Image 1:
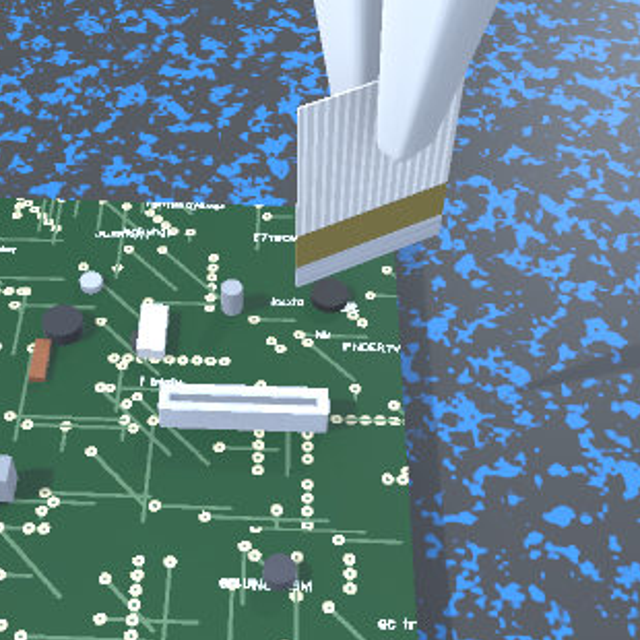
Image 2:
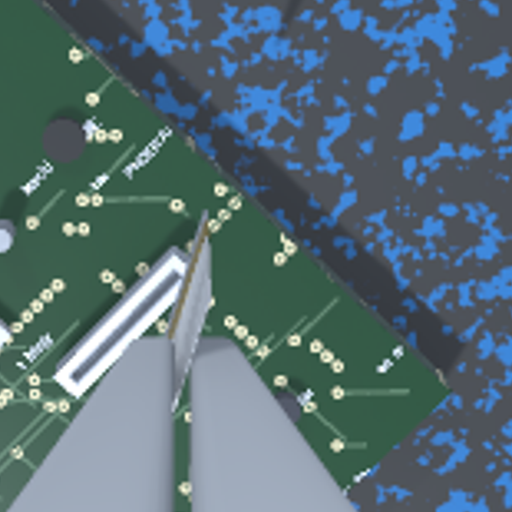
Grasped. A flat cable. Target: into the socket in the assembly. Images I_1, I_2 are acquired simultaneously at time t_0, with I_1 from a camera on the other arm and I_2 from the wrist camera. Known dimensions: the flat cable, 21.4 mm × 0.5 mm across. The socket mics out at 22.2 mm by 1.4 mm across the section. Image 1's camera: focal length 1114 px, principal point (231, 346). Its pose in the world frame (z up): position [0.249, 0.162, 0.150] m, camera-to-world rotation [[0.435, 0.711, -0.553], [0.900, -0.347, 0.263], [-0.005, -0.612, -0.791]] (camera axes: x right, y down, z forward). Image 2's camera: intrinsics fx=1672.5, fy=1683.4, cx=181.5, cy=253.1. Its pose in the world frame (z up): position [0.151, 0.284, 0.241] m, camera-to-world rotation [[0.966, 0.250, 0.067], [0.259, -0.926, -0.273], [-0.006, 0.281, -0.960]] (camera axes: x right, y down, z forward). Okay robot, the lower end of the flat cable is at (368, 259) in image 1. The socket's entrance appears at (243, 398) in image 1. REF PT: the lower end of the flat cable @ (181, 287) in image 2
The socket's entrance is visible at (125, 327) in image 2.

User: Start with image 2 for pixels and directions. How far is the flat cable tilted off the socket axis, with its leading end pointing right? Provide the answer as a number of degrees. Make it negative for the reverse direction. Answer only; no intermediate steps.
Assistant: -1
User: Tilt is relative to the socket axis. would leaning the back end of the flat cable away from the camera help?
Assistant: no
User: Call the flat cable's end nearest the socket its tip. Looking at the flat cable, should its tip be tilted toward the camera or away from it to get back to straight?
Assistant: away
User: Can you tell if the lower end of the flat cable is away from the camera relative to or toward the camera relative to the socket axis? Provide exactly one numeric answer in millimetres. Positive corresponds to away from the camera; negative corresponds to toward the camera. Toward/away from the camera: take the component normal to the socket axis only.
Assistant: -15.3
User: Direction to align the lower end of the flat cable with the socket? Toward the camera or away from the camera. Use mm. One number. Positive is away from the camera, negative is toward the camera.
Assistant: 15.3
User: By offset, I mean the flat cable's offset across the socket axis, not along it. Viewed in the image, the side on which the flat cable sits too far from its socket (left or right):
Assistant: Right
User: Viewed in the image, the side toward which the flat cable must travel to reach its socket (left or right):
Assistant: Left
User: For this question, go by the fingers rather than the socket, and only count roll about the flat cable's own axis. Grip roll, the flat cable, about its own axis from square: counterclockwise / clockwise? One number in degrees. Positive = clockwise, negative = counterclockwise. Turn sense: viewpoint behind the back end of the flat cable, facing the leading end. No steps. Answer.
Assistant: 17
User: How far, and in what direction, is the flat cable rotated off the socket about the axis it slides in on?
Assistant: 26 degrees counterclockwise
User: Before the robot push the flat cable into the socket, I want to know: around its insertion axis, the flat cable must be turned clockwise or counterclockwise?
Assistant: Clockwise
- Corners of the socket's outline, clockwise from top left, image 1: (170, 392), (317, 397), (317, 404), (170, 399)
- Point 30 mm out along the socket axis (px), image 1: (244, 266)
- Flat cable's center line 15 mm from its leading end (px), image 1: (375, 180)
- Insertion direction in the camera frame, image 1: [0.01, 0.61, 0.79]
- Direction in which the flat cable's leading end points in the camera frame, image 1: [0.04, 0.58, 0.81]
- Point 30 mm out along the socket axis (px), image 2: (116, 403)
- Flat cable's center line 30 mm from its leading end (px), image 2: (181, 383)
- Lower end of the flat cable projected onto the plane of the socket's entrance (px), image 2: (182, 228)
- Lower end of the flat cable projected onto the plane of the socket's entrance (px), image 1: (351, 380)
